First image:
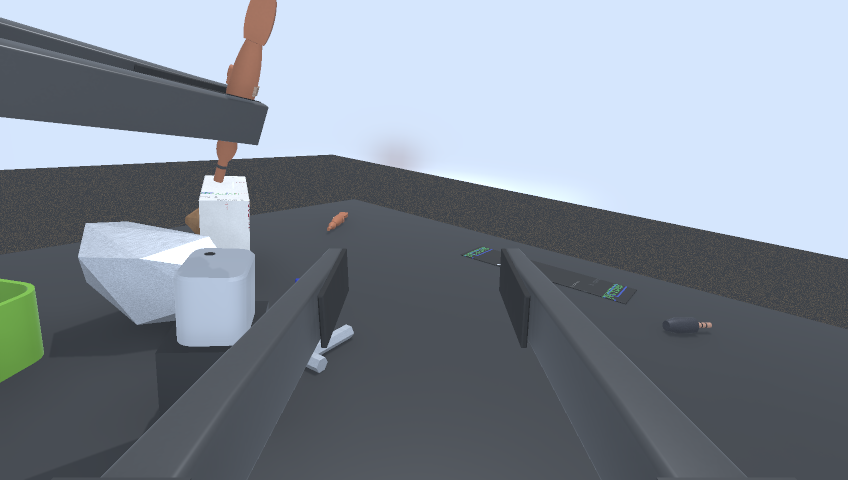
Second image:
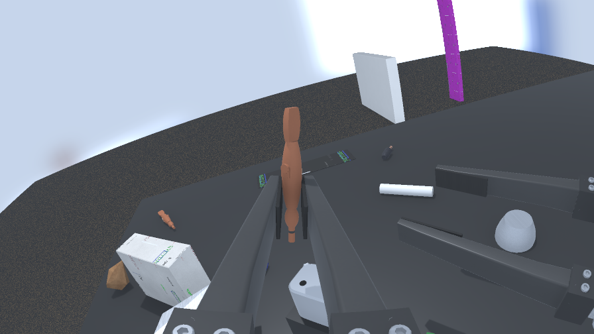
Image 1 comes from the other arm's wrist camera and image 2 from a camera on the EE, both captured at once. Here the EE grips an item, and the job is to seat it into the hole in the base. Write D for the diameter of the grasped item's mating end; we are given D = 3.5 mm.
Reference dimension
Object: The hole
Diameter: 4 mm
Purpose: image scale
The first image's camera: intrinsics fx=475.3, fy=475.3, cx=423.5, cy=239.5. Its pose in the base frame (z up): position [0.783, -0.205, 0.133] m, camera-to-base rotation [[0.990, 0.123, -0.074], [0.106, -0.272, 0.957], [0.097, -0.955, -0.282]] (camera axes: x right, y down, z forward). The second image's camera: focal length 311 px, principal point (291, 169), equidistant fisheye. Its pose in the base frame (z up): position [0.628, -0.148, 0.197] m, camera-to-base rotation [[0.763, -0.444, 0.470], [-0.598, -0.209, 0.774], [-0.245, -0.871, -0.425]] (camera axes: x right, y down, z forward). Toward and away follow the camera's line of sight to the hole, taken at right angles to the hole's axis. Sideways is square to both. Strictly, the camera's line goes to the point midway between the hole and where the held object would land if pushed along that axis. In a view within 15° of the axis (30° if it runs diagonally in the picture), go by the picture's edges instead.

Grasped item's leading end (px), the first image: (218, 180)
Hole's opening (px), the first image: (209, 253)
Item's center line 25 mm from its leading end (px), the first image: (234, 119)
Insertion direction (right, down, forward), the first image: [-0.10, 0.95, 0.28]
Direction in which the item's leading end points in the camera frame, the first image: [-0.37, 0.87, 0.32]
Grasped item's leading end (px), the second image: (291, 241)
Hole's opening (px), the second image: (303, 283)
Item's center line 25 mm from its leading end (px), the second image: (291, 197)
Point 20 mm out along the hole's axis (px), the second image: (294, 258)
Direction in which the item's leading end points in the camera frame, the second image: [0.00, 0.96, 0.29]
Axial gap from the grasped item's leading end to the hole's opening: 30 mm
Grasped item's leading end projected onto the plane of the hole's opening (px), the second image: (304, 278)
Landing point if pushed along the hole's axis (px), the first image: (219, 252)

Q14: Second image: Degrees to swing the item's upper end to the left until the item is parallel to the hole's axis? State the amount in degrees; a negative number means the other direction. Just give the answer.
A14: 16

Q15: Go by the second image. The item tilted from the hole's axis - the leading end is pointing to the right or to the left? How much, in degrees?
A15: 16° left

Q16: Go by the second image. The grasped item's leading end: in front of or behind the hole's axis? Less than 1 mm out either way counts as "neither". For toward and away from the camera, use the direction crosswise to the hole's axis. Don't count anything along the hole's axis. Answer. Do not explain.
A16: Behind

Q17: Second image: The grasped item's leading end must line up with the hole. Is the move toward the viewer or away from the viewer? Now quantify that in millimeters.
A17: 4 mm toward

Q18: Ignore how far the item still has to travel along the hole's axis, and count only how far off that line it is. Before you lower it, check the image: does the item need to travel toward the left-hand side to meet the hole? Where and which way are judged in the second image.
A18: Yes

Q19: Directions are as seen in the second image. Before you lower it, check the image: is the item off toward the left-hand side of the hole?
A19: No

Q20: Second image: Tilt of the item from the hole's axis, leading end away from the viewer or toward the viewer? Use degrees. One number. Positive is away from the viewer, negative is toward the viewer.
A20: -6

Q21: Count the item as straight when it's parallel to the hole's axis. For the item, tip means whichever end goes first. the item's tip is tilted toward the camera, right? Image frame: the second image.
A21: yes

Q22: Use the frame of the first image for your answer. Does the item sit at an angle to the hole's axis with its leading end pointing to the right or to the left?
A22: Left

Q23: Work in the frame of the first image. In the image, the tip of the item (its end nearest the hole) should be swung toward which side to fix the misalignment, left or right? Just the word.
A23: right

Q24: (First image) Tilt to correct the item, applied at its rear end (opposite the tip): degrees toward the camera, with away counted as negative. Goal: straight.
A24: -10°
